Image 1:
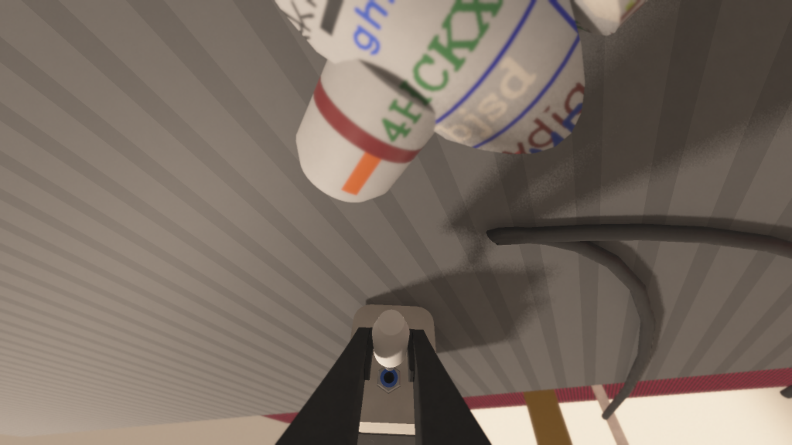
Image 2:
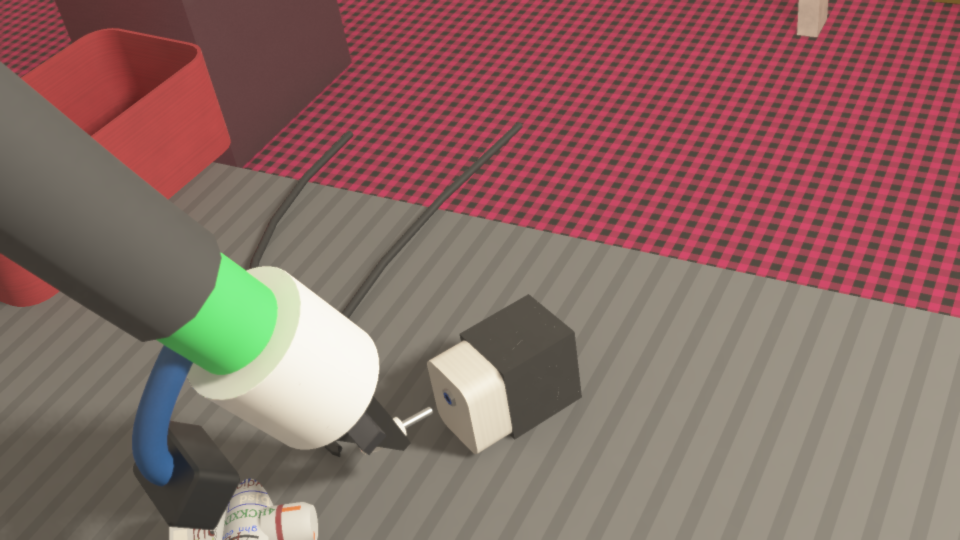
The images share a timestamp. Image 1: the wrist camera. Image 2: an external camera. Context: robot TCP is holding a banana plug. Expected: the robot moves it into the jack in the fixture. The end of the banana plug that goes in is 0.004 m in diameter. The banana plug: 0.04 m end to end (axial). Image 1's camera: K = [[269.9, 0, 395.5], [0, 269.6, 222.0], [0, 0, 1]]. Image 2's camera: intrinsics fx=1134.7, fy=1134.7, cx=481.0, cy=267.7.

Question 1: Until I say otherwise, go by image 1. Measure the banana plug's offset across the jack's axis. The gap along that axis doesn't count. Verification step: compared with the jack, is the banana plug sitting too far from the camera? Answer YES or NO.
YES
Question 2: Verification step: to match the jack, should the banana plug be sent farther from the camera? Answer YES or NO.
NO
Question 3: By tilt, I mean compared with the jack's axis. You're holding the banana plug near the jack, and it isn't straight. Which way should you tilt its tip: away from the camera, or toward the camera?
toward
